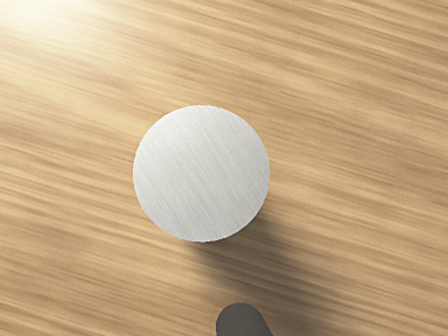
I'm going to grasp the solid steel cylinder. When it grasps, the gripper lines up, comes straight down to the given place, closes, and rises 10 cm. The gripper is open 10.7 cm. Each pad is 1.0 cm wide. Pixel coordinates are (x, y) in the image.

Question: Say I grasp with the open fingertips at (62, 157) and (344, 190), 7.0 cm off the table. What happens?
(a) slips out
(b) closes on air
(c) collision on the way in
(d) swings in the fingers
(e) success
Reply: e
